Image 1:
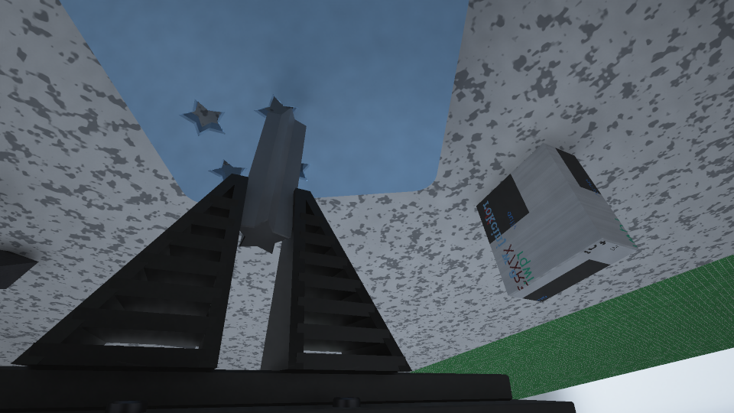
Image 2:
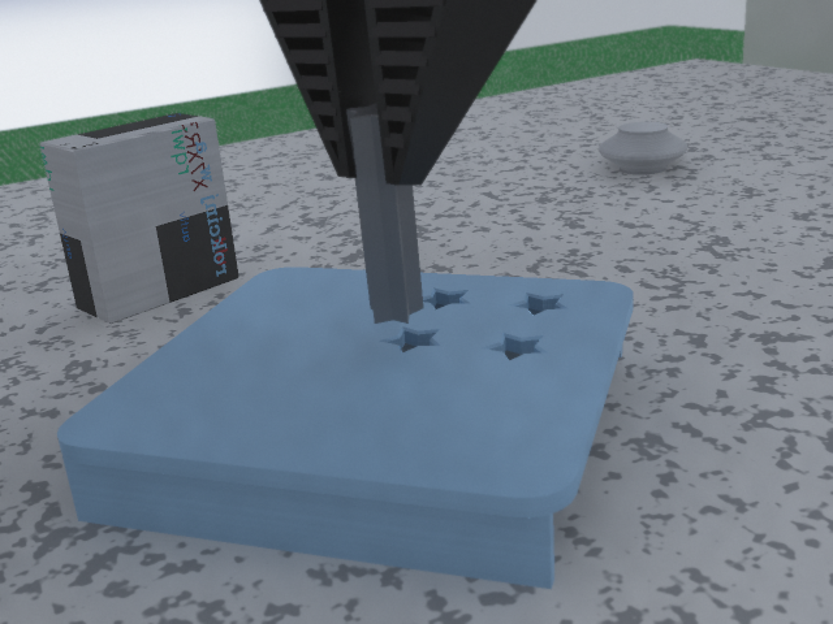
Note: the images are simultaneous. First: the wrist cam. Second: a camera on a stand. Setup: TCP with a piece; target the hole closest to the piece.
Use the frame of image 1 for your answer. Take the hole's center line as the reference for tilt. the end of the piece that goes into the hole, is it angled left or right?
right
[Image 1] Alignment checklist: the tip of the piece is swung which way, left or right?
right
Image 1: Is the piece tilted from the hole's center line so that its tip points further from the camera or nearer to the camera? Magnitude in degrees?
4.3° further
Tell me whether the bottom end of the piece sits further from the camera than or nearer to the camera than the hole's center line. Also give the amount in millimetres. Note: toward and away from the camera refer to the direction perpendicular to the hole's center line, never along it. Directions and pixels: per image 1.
2 mm nearer
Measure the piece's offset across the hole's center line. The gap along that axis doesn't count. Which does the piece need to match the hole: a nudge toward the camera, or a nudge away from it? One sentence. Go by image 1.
It needs a nudge away from the camera.
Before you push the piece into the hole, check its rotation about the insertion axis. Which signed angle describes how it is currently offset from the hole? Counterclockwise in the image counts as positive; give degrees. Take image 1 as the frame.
-26.7°
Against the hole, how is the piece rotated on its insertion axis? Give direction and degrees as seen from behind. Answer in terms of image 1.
Clockwise 26.7°
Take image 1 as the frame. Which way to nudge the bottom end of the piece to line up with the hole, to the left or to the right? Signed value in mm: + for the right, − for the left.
-3
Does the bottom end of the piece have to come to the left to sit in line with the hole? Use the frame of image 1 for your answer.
yes
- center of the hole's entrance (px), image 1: (278, 115)
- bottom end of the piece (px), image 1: (285, 124)
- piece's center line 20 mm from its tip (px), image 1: (277, 160)
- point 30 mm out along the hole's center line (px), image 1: (268, 175)
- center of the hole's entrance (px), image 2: (412, 338)
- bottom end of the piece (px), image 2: (395, 313)
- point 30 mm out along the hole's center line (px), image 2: (402, 218)
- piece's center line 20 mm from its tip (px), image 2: (387, 235)
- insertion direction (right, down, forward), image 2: [0.07, 0.92, 0.38]
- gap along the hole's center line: 7 mm
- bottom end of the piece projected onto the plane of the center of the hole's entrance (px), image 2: (397, 339)
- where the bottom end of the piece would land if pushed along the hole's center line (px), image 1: (287, 111)
